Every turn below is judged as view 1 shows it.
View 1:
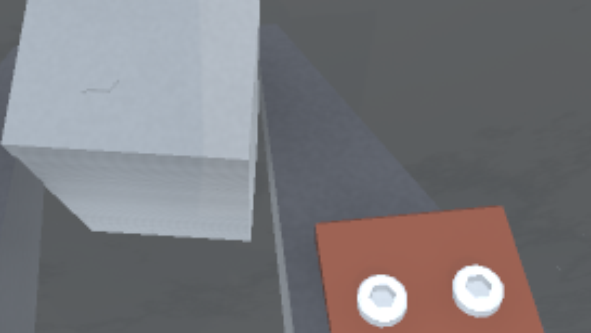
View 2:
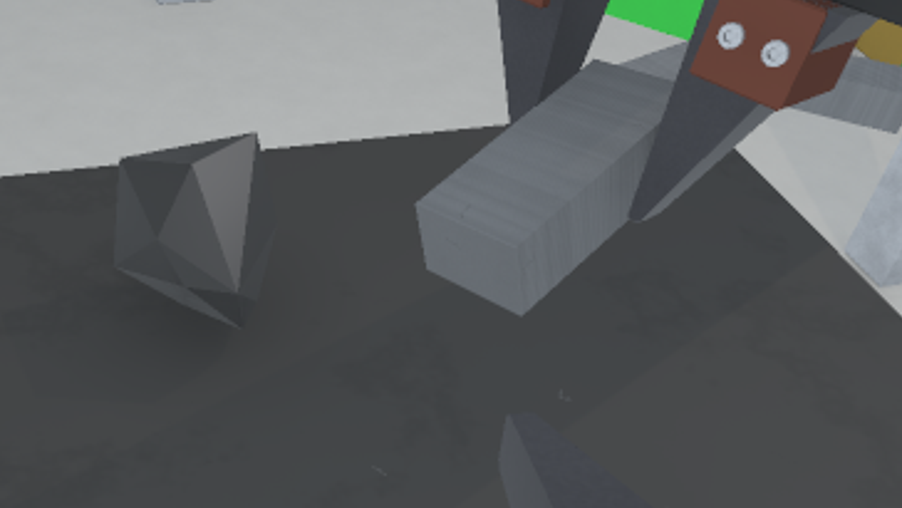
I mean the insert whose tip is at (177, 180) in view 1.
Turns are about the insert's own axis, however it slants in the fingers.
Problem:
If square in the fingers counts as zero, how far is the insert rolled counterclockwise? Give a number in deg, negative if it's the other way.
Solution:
-9
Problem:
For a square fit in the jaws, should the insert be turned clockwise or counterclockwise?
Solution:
Counterclockwise
